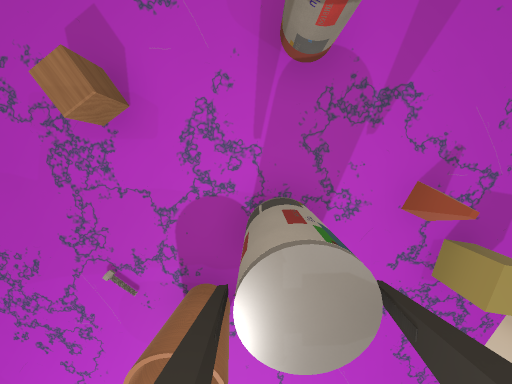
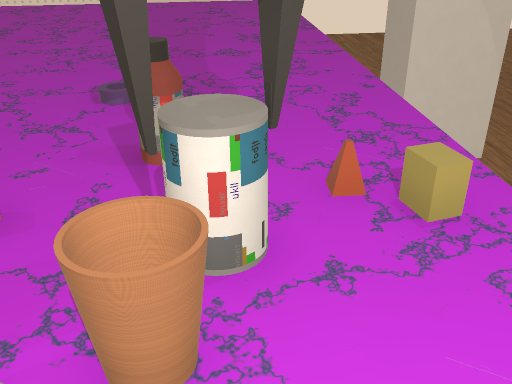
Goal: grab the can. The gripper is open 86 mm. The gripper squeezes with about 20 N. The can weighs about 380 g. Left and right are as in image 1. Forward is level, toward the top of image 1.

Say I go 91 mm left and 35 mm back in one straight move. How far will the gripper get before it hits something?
About 7 mm
